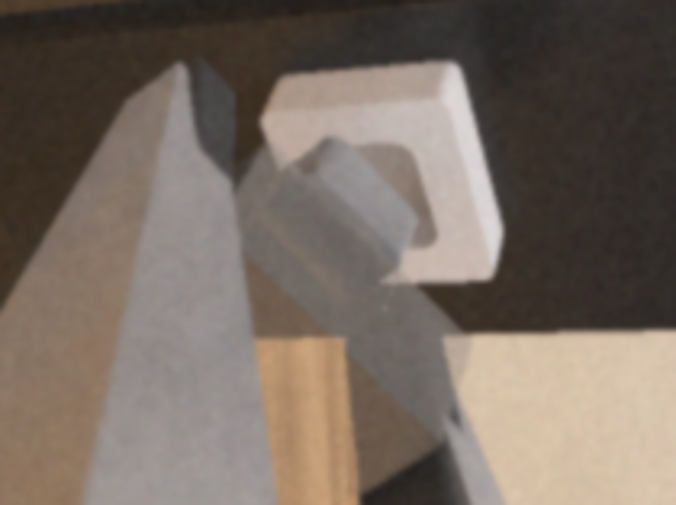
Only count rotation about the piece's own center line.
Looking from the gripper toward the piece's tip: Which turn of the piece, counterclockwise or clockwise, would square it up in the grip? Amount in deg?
10° clockwise

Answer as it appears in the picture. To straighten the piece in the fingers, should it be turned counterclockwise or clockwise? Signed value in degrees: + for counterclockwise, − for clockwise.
-10
